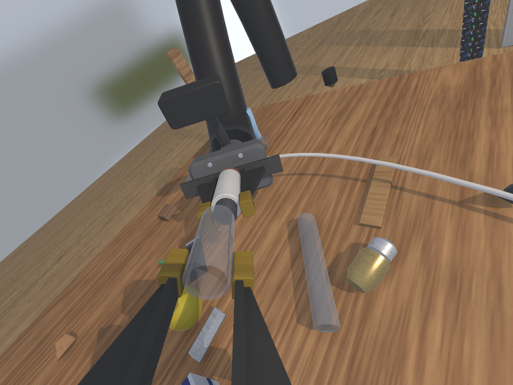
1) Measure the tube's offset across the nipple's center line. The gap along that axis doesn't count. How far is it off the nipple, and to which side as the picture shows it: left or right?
4.3 mm to the left

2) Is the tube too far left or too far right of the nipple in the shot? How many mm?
Left, 4.3 mm

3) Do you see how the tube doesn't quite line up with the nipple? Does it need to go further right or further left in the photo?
It needs to go further right.

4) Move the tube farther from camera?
Yes

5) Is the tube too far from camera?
No

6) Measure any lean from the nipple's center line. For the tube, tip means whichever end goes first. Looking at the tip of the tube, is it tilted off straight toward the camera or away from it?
Away

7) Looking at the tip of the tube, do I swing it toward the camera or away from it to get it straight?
Toward

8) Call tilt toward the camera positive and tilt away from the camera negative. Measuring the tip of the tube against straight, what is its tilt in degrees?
-2°
